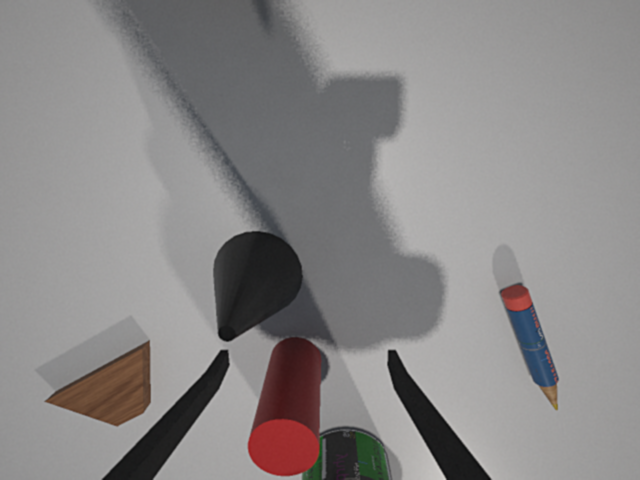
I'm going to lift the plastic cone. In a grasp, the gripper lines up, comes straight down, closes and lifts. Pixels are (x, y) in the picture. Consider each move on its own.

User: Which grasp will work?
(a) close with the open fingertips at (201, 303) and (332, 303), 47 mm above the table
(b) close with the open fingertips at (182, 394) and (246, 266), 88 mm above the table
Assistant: (a)

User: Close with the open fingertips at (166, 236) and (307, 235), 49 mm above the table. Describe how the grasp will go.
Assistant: The fingers miss it, and close on air.

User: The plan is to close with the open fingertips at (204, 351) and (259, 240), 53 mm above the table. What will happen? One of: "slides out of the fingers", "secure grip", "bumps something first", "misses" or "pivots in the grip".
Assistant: secure grip

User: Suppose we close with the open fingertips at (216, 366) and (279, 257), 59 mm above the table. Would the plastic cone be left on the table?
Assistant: No.

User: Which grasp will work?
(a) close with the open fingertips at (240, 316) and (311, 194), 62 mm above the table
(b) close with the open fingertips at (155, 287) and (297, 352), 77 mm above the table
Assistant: (b)

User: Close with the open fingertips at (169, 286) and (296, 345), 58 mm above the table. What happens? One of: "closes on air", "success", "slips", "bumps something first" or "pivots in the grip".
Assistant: success
